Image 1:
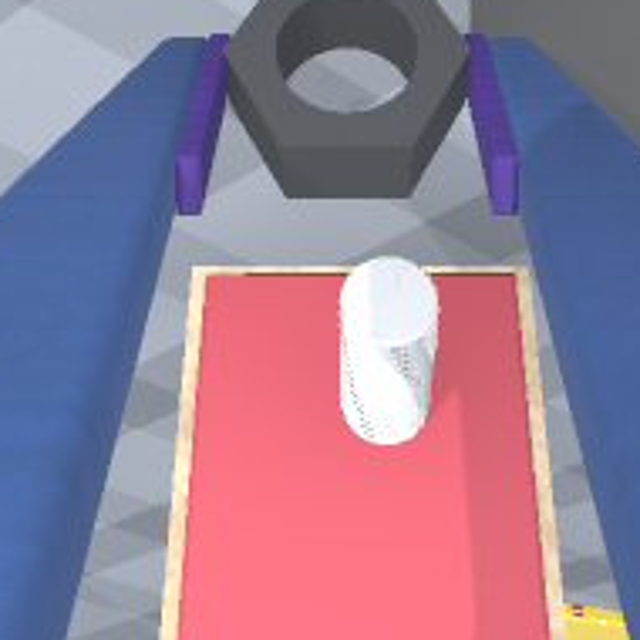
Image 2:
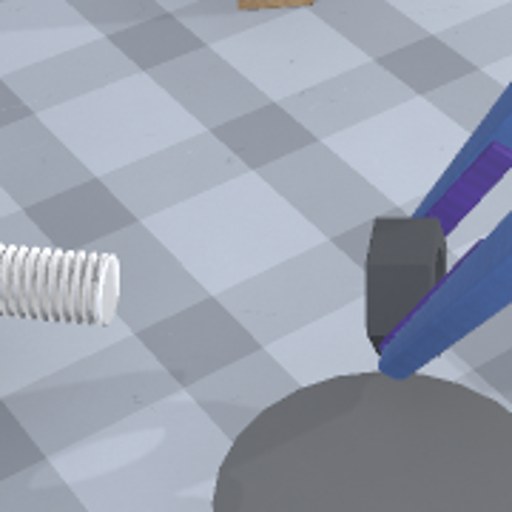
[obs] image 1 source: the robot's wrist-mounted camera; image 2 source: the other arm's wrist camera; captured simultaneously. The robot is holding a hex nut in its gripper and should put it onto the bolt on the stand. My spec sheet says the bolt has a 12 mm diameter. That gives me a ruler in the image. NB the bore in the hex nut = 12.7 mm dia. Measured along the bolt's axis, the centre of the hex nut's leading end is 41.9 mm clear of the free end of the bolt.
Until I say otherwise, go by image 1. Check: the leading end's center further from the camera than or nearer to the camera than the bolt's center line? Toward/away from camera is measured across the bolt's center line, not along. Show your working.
Image 1: leading end at [347, 106], bolt at [389, 298]
Image 2: leading end at [375, 286], bolt at [110, 290]
Let g be the gap along the axis, d the offset away from image 1's camera, and s the offset to the right in image 1
s ≈ -4.8 mm
In image 1 it looks 17.3 mm out along the axis: 0.46 g + 0.89 d + 0.03 s = 17.3
In image 2 it looks 41.2 mm out along the axis: 0.97 g + 0.17 d - 0.18 s = 41.2
Solving: g = 41.9 mm, d = -2.1 mm
So: nearer

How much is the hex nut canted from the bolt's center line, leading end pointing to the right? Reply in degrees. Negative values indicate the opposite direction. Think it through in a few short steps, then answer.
Leading end at [347, 106]
10 mm back along its center line: [347, 50]
If it were straight, that would be at [347, 40]
The difference has a component of 0.1 px to the right
At about 11.2 px/mm, that's 0.1 / 11.2 = 0.0 mm
Its back end leans asin(0.0 / 10) = 0° that way
So: 0

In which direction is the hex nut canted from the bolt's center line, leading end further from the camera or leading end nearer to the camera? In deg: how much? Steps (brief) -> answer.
If it were straight, the hex nut would be seen about 35° from end-on
It's seen about 29° from end-on
Its back end leans 35 - 29 = 6° nearer to the camera, so its leading end points further from the camera
So: further, 6 deg

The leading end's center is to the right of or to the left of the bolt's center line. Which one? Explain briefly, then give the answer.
Leading end at [347, 106], bolt at [389, 298]
Gap along the axis ≈ 41.9 mm
Pushed straight on, it lands at [348, 314]
Its miss has a component of 40.9 px to the left
Scale that way ≈ 8.51 px/mm
Offset = 40.9 / 8.51 = 4.8 mm
So: left
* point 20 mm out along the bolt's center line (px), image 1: [393, 209]
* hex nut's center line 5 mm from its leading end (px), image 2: [406, 287]
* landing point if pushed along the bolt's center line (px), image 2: [117, 261]

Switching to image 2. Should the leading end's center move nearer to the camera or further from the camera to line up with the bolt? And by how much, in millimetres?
nearer, 2.2 mm
